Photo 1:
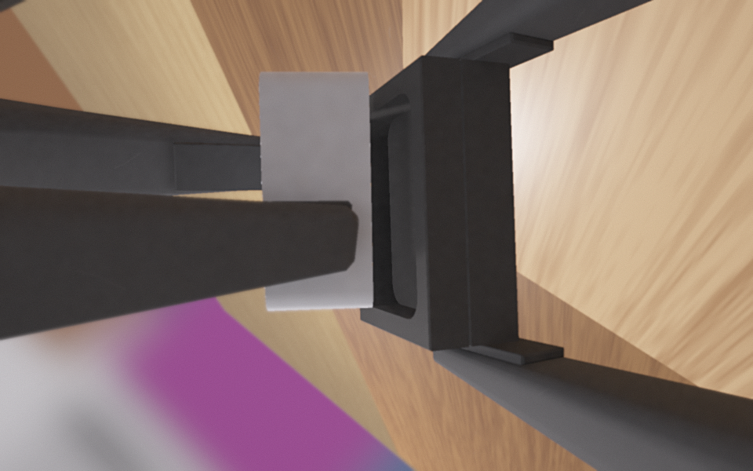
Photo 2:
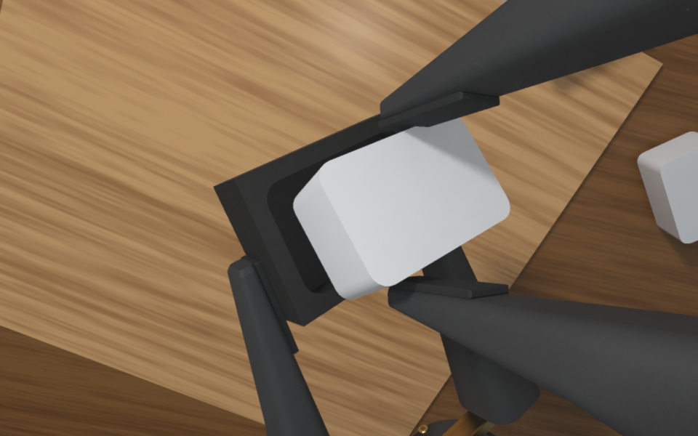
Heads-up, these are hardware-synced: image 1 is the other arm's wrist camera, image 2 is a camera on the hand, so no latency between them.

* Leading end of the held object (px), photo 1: (366, 192)
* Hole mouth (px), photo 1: (384, 209)
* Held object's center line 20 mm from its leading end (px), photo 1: (285, 194)
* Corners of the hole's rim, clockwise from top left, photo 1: (359, 121), (410, 87), (418, 322), (365, 304)
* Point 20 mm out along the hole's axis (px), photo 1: (310, 210)
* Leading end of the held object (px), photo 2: (384, 216)
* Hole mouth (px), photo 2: (357, 207)
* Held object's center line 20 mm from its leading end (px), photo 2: (416, 195)
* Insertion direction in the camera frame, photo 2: [-0.50, 0.04, 0.86]
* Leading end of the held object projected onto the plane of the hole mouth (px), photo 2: (372, 217)
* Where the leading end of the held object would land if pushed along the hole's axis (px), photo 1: (392, 192)
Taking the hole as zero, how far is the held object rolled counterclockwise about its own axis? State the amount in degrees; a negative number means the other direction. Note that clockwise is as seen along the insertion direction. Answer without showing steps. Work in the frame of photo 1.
-3
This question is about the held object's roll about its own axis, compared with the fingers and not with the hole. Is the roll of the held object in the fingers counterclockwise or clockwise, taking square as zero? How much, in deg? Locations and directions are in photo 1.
Counterclockwise, 22°
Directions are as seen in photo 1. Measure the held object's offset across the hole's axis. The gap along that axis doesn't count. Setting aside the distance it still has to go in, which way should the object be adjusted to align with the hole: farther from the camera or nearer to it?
Farther
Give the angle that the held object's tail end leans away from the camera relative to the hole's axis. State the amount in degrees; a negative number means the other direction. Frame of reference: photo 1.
16
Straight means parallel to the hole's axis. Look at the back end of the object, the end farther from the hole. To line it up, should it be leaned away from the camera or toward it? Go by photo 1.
Toward it
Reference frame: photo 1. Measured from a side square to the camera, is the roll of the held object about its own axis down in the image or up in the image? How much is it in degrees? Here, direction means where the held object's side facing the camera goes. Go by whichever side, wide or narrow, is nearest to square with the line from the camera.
Up, 2°
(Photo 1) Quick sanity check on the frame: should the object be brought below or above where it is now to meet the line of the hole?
Below
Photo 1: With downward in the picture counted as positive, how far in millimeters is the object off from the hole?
-4.3 mm
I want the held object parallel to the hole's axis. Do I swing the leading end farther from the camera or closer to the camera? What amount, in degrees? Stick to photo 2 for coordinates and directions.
Closer, 5°
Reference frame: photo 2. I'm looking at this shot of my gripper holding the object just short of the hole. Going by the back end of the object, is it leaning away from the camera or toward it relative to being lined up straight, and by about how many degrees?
Toward the camera, 5°
